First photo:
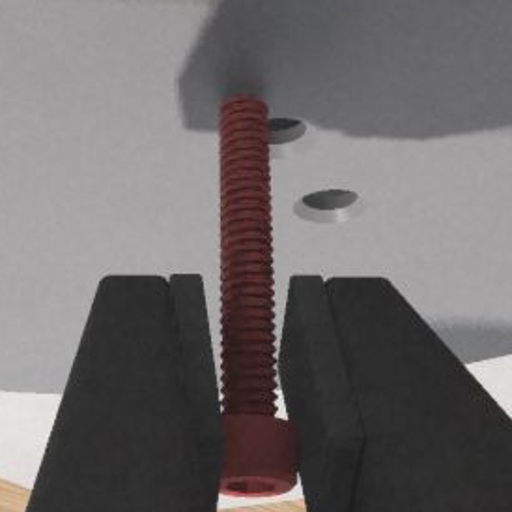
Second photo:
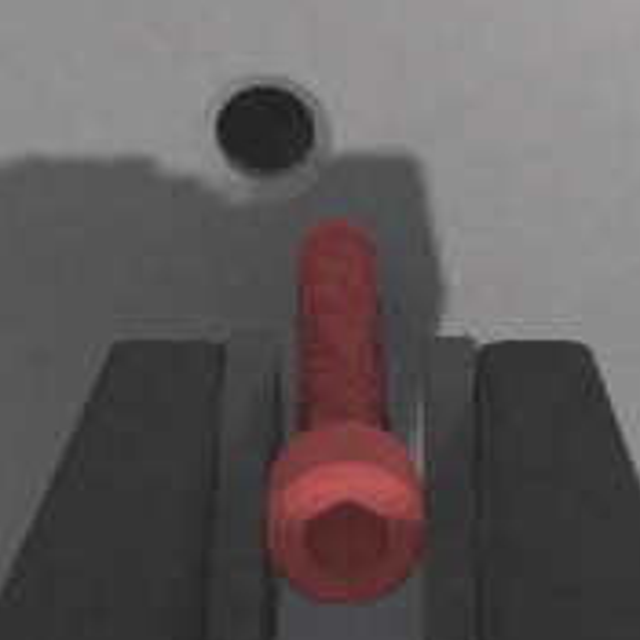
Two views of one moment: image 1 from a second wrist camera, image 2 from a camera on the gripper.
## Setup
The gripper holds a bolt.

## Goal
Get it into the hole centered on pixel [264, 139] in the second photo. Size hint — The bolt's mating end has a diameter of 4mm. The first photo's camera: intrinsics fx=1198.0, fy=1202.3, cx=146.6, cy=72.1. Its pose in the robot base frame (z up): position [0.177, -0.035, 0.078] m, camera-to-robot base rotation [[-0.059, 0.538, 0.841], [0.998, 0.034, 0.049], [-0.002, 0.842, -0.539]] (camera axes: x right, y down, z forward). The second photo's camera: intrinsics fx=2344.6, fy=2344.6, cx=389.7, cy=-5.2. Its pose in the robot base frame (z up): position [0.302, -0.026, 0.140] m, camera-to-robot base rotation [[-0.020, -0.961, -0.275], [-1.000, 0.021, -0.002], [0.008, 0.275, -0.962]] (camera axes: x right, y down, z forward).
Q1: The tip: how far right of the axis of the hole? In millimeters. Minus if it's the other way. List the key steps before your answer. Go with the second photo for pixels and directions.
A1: Tip at (337, 253), hole at (264, 139)
Gap along the axis ≈ 0.7 mm
Pushed straight in, it lands at (337, 248)
Its miss has a component of 81.8 px right
Scale that way ≈ 19.89 px/mm
Offset = 81.8 / 19.89 = 4.1 mm
Answer: 4.1
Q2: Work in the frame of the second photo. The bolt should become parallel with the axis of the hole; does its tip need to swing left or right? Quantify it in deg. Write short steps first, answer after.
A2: Tip at (337, 253)
20 mm back along its center line: (343, 435)
If it were straight, that would be at (330, 434)
The difference has a component of 12.3 px right
At about 23.7 px/mm, that's 12.3 / 23.7 = 0.5 mm
Its tail end leans asin(0.5 / 20) = 1° that way, so its tip points left
Answer: Right, 1°
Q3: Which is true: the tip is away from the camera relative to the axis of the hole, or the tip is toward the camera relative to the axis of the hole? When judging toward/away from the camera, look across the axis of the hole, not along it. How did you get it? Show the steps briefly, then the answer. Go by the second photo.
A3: The second photo: tip at (337, 253), hole at (264, 139)
The first photo: tip at (243, 108), hole at (276, 139)
Let g be the gap along the axis, d the offset away from the second photo's camera, and s the offset to the right in the second photo
s ≈ 4.1 mm
In the second photo it looks 5.3 mm out along the axis: 0.34 g + 0.94 d - 0.05 s = 5.3
In the first photo it looks -2.6 mm out along the axis: 0.87 g - 0.47 d - 0.14 s = -2.6
Solving: g = 0.7 mm, d = 5.6 mm
Answer: Away
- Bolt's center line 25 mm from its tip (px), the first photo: (249, 428)
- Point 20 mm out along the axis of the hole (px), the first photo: (291, 376)
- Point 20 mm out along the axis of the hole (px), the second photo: (243, 298)
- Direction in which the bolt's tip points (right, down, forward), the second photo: [-0.03, -0.28, 0.96]
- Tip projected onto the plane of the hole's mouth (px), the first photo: (243, 100)
